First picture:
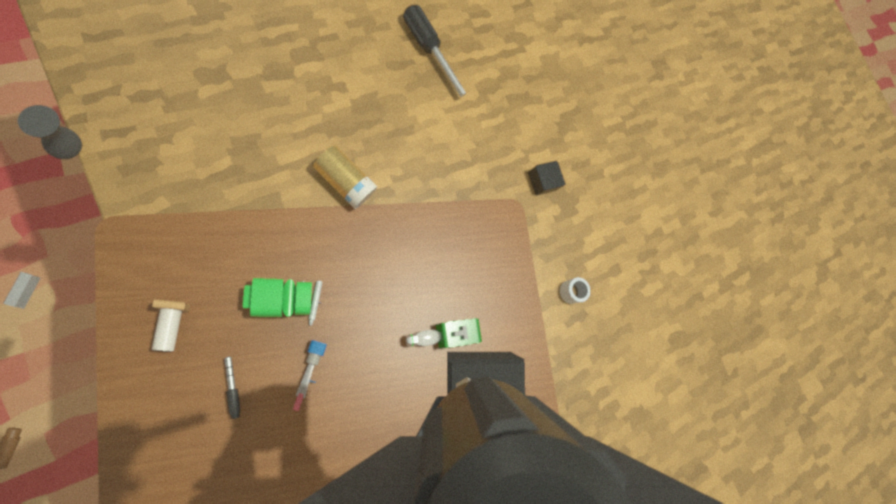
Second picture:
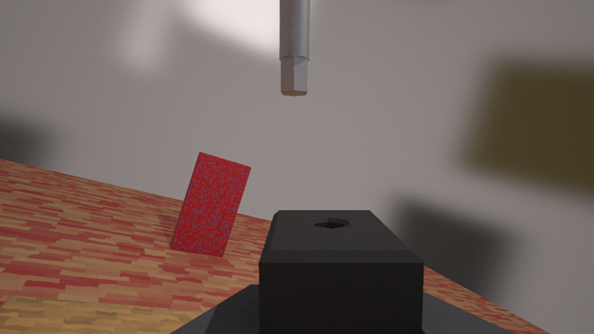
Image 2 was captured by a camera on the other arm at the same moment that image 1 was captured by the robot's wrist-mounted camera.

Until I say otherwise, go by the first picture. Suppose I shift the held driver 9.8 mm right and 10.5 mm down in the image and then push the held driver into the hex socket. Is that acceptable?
Yes. It's already straight, so go ahead.
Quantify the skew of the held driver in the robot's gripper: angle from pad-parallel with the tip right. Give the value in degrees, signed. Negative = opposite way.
-1
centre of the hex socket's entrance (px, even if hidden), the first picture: (487, 403)
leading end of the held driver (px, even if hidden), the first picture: (467, 390)
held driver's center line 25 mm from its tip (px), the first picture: (471, 402)
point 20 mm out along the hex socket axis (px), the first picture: (491, 412)
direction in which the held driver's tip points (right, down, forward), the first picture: [-0.02, 0.14, 0.99]
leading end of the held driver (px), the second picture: (294, 94)
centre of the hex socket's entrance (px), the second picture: (329, 222)
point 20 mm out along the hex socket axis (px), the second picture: (330, 148)
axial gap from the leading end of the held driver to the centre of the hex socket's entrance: 35.7 mm
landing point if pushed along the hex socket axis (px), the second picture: (294, 213)
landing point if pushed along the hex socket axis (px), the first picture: (463, 377)
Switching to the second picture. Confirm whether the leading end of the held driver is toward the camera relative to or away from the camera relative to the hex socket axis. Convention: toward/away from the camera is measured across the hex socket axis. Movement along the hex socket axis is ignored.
away
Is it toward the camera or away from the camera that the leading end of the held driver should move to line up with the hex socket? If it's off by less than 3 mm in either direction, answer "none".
toward
